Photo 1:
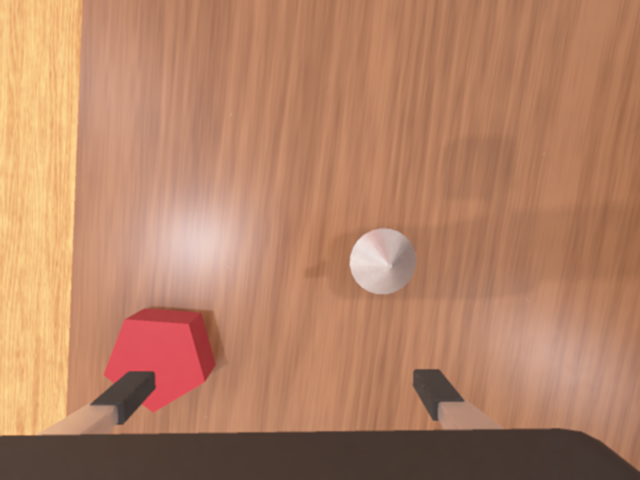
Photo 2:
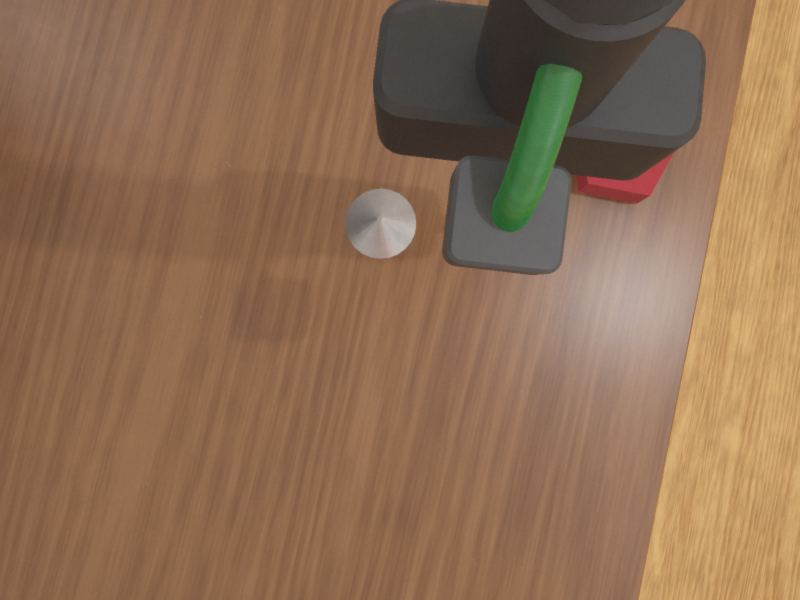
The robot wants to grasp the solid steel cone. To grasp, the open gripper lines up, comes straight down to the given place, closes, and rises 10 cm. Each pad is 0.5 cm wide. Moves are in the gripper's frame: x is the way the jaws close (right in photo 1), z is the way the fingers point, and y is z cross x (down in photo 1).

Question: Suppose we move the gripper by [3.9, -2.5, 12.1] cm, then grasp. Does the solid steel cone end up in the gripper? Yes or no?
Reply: No

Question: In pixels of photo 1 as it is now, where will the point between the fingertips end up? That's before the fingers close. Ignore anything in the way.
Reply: [349, 260]
